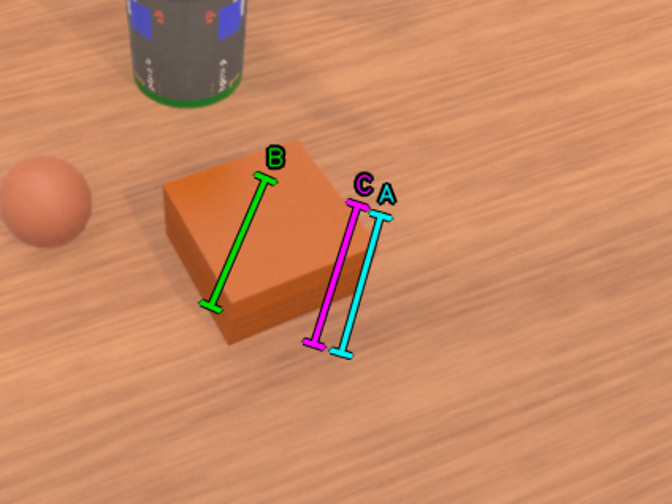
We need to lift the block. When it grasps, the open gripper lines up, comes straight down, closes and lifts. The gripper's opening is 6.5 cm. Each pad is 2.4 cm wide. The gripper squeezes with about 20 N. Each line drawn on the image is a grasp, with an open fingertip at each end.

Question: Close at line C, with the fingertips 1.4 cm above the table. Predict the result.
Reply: It slips out as the fingers close.
